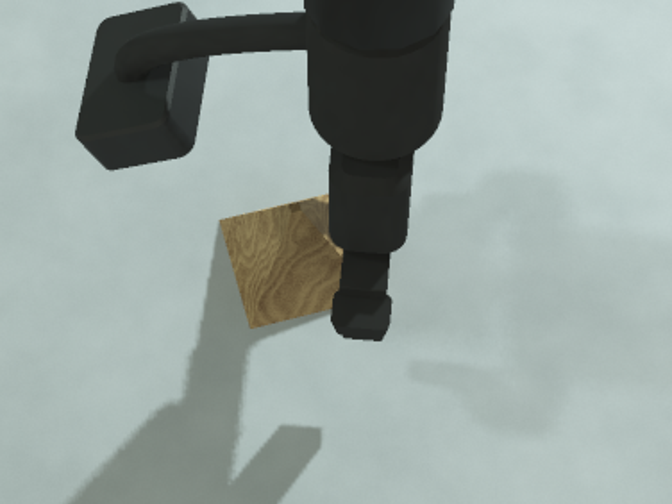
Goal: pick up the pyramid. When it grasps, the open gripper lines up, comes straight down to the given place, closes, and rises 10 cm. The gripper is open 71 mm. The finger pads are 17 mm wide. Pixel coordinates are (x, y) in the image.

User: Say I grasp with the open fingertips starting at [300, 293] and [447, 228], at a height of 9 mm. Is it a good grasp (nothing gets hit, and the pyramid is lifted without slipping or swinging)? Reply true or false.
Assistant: false
